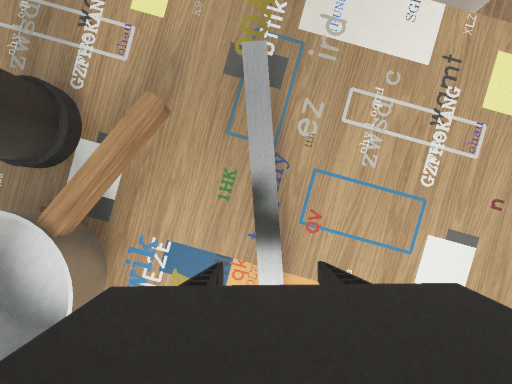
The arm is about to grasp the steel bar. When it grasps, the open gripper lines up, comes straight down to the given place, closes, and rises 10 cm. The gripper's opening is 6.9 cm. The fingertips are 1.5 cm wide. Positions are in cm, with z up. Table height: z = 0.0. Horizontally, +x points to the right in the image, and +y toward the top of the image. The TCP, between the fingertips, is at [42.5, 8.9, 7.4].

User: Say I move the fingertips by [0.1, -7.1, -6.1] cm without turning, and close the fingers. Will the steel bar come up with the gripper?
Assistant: No
